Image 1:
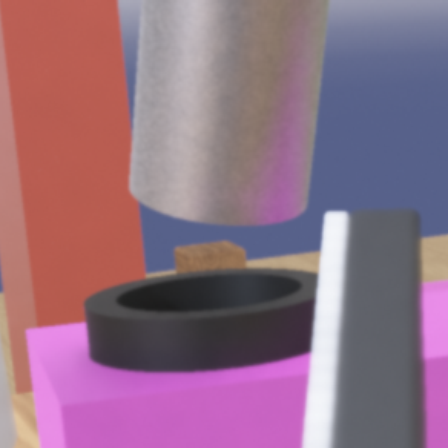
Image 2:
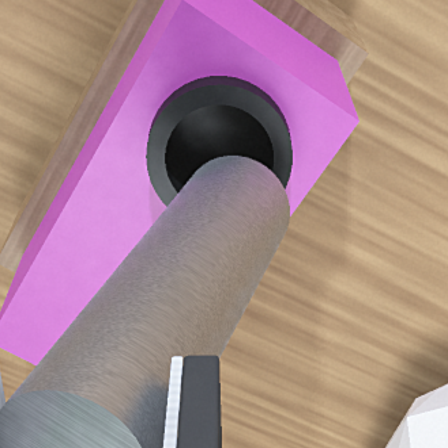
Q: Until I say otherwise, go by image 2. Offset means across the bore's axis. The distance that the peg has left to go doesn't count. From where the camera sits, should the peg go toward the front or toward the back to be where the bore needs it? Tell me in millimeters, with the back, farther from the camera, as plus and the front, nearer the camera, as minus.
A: -5.8 mm
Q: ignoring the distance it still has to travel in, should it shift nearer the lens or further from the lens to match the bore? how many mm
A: nearer the lens, 5.8 mm
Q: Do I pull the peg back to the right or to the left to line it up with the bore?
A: left
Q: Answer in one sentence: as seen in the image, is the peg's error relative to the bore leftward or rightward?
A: Its error is rightward.
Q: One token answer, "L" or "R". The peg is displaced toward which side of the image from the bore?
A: R
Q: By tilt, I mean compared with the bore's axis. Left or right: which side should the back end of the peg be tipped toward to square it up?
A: Right
